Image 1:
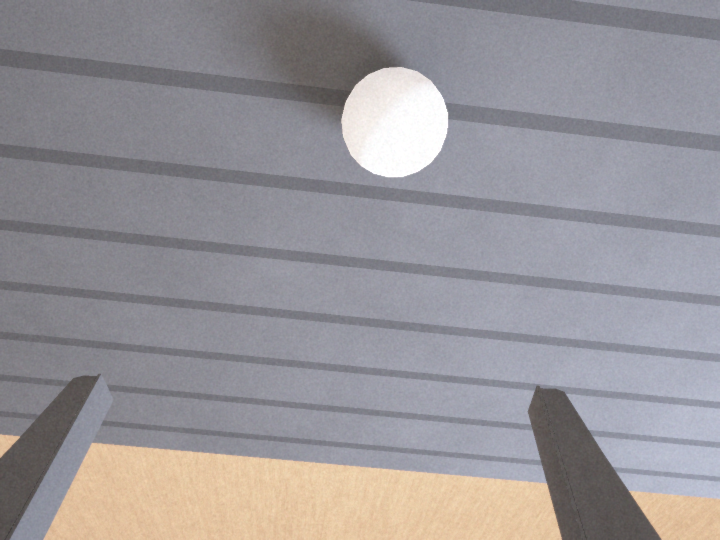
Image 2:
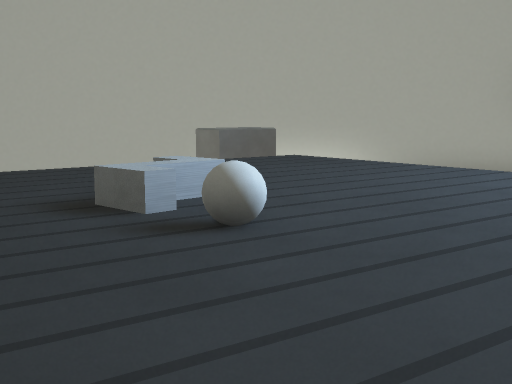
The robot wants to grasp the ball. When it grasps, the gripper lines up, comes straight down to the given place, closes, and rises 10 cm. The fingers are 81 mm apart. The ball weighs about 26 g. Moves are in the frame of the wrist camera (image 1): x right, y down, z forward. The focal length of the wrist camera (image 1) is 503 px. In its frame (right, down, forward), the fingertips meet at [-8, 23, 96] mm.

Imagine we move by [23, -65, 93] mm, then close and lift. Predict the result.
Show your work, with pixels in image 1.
Open fingertips: [291, 157] and [507, 161]
Their height above the table: 50 mm
Way in: clear.
Between the pads: nothing. They close 6 mm short of it.
Answer: The fingers miss it, and close on air.

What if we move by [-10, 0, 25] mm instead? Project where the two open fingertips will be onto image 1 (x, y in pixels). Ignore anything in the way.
[118, 363] and [454, 372]

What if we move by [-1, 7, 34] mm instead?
[170, 383] and [482, 392]

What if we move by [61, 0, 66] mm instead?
[398, 339] and [652, 345]

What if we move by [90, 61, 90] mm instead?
[470, 494] and [691, 502]
